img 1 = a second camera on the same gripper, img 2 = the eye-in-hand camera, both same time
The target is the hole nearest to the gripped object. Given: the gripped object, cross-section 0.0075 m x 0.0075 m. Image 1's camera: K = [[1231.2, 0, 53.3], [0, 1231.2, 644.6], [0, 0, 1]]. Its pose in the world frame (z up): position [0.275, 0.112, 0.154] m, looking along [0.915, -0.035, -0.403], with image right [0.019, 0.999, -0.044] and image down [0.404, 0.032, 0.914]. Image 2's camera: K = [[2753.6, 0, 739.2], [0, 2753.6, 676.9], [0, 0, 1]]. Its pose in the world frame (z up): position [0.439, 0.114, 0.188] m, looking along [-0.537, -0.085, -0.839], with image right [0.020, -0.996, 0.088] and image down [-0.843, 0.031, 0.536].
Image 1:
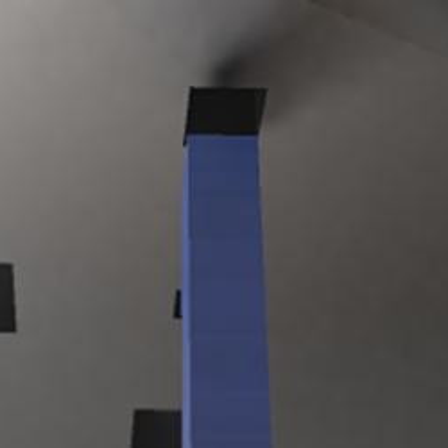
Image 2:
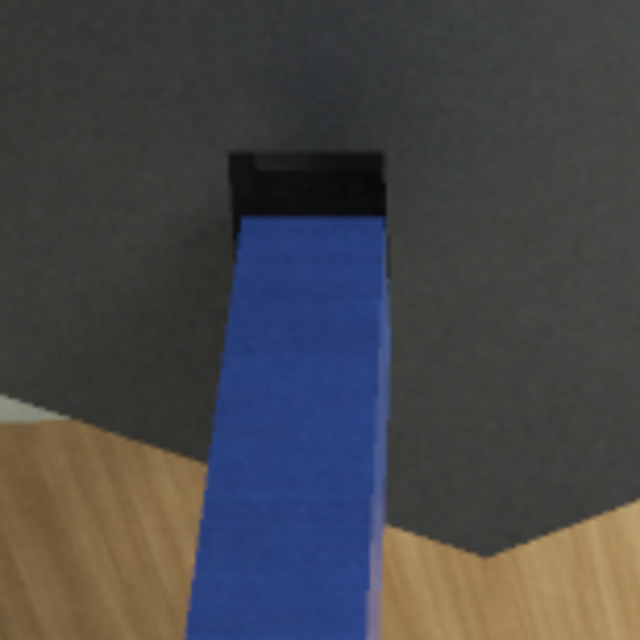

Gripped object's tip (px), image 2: [317, 281]
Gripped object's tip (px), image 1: [218, 163]
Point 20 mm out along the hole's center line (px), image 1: [226, 259]
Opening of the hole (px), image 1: [223, 118]
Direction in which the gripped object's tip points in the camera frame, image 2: [-0.09, -0.58, 0.81]
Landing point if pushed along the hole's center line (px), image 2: [322, 229]
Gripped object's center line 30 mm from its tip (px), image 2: [291, 591]
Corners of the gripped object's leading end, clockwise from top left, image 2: [242, 218], [384, 217], [390, 342], [251, 343]

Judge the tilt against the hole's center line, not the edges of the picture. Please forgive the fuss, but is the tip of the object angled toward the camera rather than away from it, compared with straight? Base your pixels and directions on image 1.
No
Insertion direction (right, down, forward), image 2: [-0.09, -0.54, 0.84]
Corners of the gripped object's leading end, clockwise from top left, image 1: [187, 134], [258, 136], [248, 191], [181, 189]
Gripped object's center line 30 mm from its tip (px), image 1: [224, 382]

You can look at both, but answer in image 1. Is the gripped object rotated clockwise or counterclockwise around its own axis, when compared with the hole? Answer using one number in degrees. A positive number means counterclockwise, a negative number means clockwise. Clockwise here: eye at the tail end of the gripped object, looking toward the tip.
0
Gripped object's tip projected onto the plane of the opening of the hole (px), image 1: [218, 116]
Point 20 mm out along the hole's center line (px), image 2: [292, 384]
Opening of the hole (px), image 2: [310, 223]
